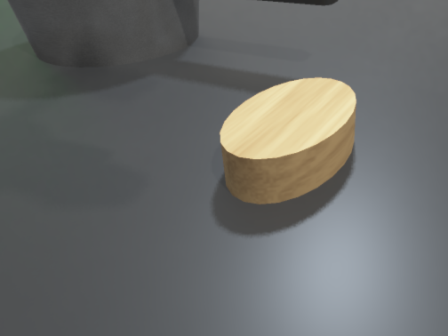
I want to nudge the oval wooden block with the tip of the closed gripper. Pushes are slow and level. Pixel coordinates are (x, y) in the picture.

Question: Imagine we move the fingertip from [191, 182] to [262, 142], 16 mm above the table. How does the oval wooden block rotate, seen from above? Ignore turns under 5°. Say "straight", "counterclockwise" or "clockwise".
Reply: straight

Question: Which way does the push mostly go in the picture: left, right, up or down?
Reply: right
